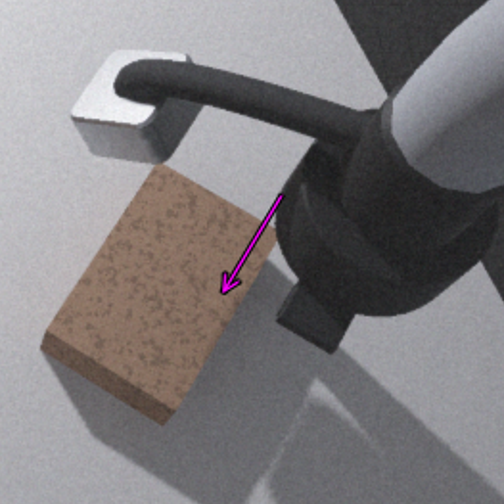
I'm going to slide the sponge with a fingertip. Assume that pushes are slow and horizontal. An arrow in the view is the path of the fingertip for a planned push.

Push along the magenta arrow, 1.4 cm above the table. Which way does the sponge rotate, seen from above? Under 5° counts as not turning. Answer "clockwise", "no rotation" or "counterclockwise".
clockwise
